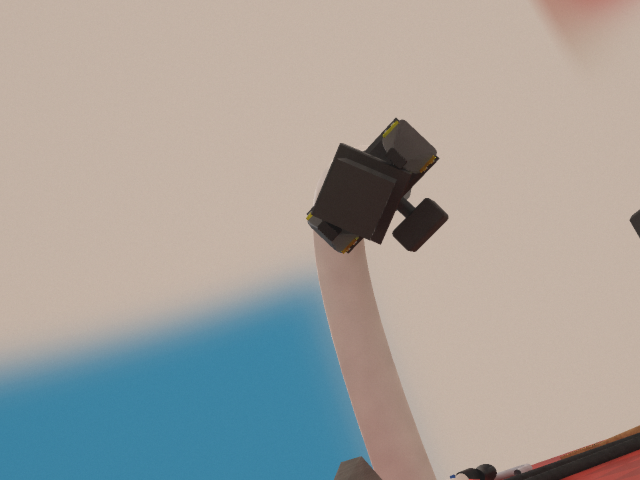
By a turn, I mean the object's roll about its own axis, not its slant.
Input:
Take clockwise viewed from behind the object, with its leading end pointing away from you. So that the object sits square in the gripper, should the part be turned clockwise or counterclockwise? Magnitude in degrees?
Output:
counterclockwise, 20°
